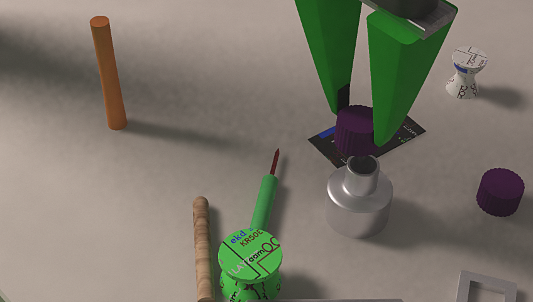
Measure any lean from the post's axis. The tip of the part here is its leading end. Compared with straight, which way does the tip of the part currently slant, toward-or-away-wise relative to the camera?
Toward the camera
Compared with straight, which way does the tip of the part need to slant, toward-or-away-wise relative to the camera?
Away from the camera
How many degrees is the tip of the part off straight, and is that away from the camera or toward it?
6°, toward the camera
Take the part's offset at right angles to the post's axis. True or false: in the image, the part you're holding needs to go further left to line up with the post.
False
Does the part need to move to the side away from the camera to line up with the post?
No
